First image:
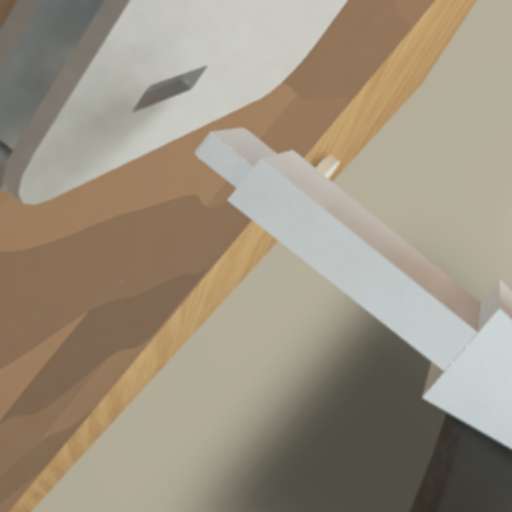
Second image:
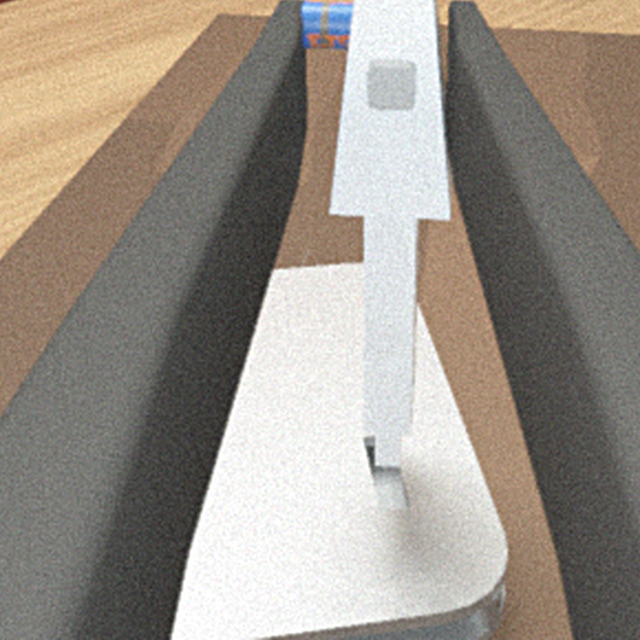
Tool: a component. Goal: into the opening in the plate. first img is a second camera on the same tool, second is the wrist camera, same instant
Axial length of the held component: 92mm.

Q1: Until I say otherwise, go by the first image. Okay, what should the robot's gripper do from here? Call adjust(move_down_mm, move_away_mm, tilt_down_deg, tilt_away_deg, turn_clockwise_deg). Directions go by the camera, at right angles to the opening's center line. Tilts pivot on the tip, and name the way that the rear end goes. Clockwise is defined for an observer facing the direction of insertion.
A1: adjust(-1.6, 2.7, 0, 0, -14)
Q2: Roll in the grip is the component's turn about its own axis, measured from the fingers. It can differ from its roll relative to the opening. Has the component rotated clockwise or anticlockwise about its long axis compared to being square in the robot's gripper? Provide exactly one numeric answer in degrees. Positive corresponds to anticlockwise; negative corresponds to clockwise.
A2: -3.9
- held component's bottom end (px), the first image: (219, 139)
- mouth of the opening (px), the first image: (171, 87)
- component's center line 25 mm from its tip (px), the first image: (347, 241)
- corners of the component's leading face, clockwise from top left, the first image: (210, 131), (243, 127), (227, 146), (193, 152)
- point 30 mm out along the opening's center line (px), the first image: (325, 210)
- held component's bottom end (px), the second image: (390, 432)
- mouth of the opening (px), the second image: (385, 470)
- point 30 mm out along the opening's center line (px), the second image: (387, 330)
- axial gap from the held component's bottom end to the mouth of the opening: 11 mm
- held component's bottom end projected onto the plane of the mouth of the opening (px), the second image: (389, 482)
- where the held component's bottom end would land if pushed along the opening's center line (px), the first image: (161, 92)
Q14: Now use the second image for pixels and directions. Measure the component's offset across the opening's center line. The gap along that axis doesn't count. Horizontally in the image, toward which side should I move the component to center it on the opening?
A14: The left.
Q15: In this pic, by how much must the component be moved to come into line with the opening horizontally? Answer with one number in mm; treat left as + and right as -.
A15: +1 mm
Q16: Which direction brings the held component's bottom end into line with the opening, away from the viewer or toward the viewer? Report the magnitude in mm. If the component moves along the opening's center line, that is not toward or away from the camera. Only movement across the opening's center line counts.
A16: 3 mm away
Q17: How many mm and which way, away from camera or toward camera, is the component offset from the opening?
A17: 3 mm toward the camera.
